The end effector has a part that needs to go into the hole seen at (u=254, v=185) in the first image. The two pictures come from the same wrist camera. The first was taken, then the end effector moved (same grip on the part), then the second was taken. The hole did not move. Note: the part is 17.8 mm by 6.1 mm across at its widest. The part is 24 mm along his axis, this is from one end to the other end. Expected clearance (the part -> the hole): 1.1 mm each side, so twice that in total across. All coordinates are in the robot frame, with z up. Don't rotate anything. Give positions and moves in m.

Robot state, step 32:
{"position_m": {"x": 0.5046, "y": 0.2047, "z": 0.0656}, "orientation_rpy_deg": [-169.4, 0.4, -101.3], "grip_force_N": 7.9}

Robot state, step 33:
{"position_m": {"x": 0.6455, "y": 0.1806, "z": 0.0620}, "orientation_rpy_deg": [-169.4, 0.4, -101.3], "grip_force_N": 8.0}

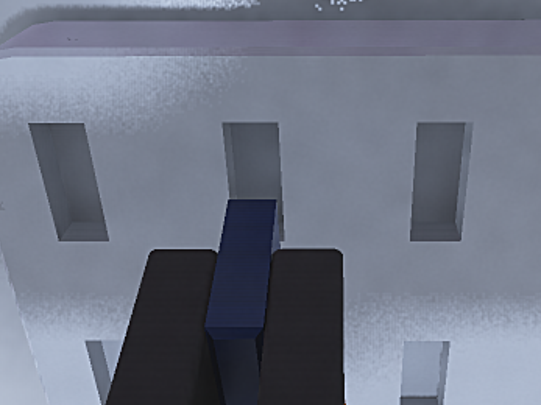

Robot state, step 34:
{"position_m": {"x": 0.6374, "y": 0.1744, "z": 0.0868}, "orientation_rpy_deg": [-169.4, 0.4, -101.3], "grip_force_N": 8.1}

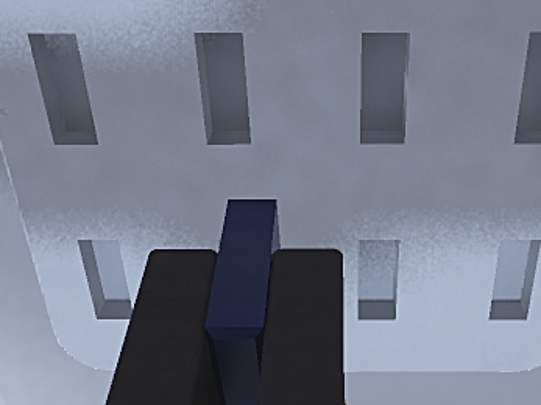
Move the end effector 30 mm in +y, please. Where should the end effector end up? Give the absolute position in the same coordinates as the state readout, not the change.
{"x": 0.6374, "y": 0.2044, "z": 0.0868}
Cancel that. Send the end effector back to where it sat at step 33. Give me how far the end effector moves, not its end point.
{"x": 0.0081, "y": 0.0062, "z": -0.0248}
